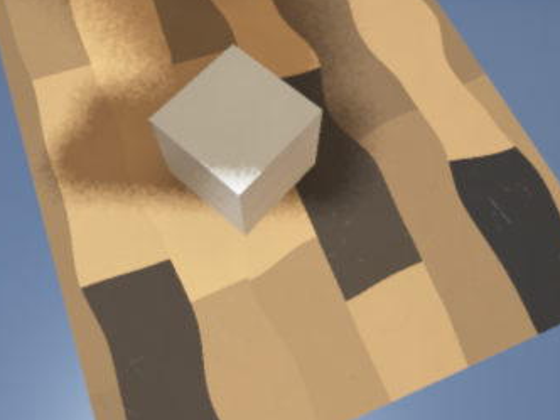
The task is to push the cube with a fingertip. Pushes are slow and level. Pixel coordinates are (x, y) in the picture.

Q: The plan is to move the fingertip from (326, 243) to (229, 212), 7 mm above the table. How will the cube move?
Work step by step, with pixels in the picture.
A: In the picture, it goes mostly left.
The center of mass is at (239, 143). Projected to the push's height, it's at (241, 161).
The push's line passes below the center of mass.
Pushing left, below the center of mass, turns it clockwise.
Answer: It slides, and turns clockwise by about 40° (seen from above).
